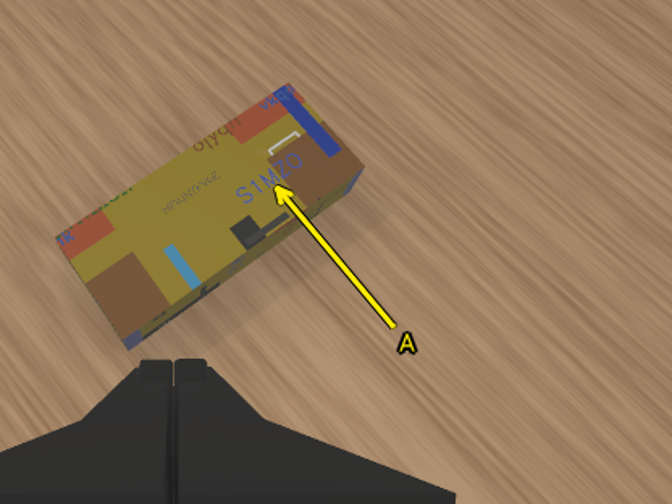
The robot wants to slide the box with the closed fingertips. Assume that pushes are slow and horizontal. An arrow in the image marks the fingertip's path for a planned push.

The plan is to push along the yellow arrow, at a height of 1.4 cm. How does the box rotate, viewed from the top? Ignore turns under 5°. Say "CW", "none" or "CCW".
CCW
